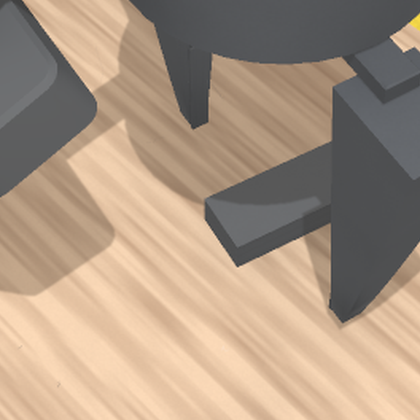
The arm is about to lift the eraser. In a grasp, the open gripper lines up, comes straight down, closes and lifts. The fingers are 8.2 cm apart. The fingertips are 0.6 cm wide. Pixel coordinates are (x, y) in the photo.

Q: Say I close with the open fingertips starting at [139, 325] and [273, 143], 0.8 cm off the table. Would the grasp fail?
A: Yes
